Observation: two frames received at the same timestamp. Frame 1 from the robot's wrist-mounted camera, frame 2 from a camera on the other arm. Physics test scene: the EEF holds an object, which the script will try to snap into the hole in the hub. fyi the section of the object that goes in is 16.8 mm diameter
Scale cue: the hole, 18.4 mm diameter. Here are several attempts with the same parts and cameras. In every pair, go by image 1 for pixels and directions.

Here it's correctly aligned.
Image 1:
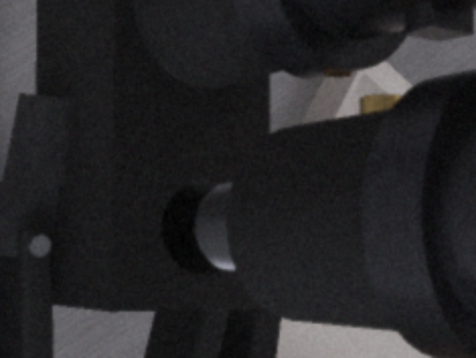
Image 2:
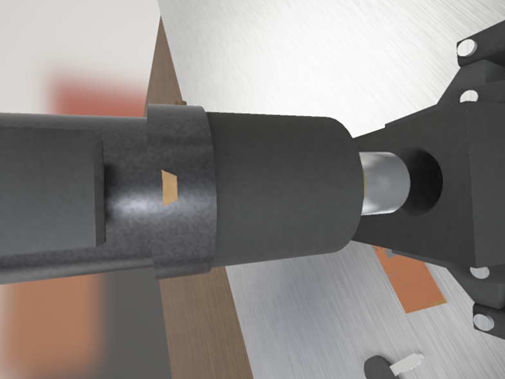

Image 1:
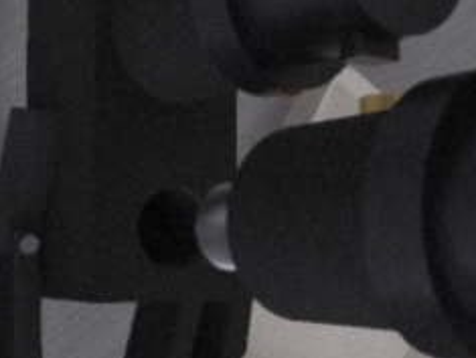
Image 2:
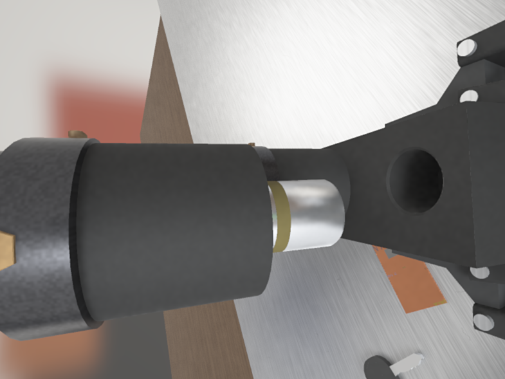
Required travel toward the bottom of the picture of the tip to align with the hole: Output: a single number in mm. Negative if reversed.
-0.1
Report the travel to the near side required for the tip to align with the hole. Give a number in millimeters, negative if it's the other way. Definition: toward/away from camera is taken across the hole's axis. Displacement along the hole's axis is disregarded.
-7.0
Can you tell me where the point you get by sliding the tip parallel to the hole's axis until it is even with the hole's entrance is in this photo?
(147, 229)
